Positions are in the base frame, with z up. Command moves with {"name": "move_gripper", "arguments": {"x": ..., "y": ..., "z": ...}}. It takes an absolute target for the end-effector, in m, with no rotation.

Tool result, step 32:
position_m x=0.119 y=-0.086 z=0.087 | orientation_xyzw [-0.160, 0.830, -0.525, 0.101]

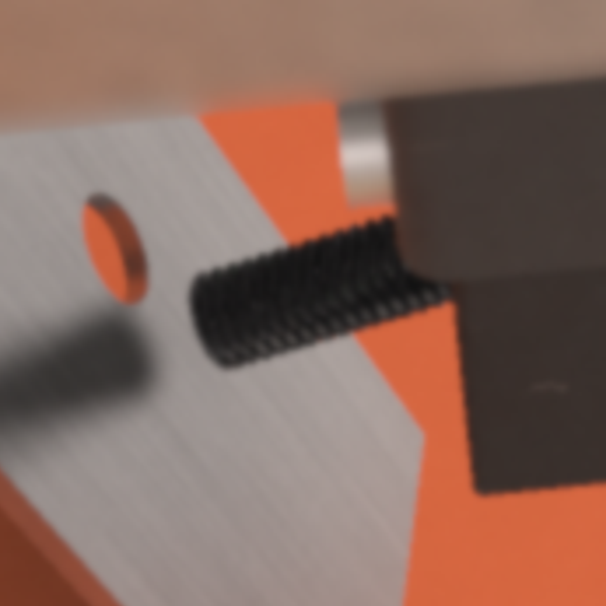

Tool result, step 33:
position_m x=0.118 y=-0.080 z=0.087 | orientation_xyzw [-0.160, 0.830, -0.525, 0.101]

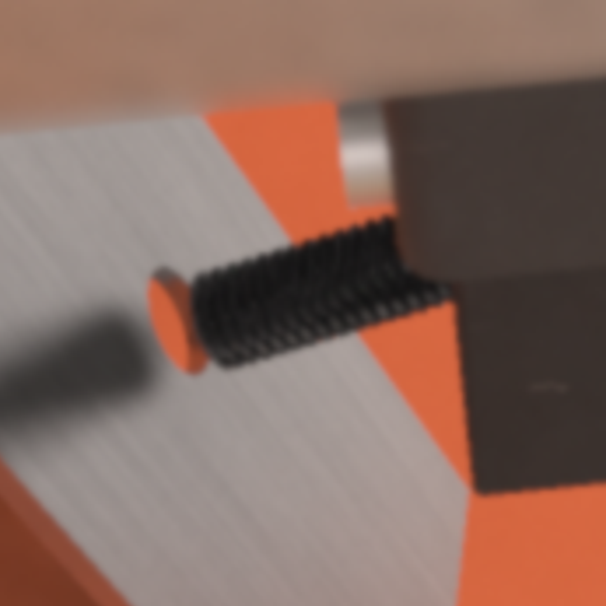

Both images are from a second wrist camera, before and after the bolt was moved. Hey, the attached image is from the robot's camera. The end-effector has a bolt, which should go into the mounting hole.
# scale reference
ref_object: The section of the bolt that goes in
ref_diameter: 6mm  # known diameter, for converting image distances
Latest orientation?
[-0.160, 0.830, -0.525, 0.101]
